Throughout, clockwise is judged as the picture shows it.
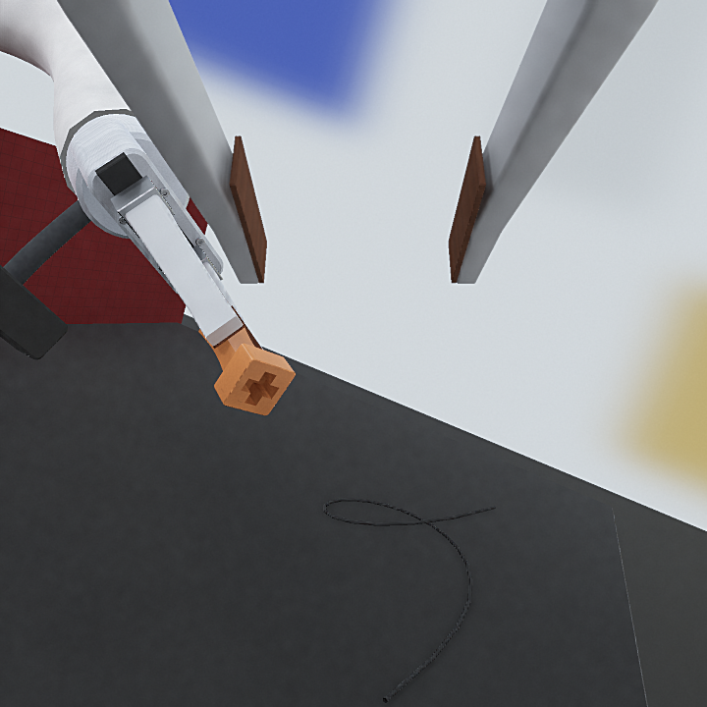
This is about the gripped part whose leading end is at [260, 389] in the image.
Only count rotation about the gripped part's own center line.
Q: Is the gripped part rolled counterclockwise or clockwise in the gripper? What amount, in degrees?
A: 26 degrees counterclockwise
